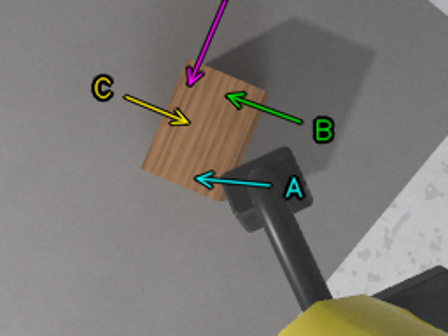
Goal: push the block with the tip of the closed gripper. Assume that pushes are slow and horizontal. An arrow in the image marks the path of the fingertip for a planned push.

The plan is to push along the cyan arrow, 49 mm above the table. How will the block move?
It slides, and turns clockwise by about 30° (seen from above).
